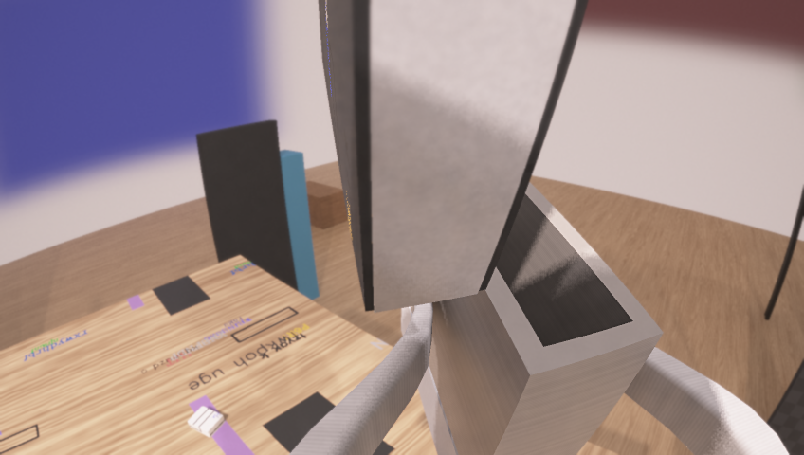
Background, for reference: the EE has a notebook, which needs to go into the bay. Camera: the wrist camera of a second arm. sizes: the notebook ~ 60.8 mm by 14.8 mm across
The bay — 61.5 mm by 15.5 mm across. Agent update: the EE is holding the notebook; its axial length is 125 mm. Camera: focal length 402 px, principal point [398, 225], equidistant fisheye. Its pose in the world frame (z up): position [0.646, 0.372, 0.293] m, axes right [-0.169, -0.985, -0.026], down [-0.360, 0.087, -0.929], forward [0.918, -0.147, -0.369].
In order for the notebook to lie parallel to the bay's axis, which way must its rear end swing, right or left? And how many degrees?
4.0 deg left
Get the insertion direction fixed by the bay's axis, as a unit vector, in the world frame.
[0.21, 0.00, -0.98]
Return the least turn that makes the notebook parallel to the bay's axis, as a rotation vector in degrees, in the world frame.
[1, 17, 0]
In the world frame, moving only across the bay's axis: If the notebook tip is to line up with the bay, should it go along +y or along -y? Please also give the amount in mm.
22.4 mm -y
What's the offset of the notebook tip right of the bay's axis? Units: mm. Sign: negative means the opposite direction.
-22.6
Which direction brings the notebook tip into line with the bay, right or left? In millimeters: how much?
22.6 mm right
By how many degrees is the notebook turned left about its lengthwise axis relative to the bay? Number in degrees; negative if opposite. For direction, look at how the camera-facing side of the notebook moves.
-1.1
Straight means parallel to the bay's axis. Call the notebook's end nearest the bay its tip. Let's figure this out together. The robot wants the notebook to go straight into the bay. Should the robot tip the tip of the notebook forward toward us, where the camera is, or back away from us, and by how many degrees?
Forward toward us, 16.5 degrees.
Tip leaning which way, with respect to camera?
Away from the camera.
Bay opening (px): [503, 212]
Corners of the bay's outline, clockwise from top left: [422, 149], [480, 146], [633, 321], [543, 346]
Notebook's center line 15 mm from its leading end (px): [380, 60]
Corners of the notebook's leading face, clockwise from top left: [325, 62], [385, 57], [479, 290], [370, 311]
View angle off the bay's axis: 59.4 deg
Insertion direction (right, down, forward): [-0.01, 0.83, 0.56]
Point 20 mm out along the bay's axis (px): [519, 108]
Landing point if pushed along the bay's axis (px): [380, 210]
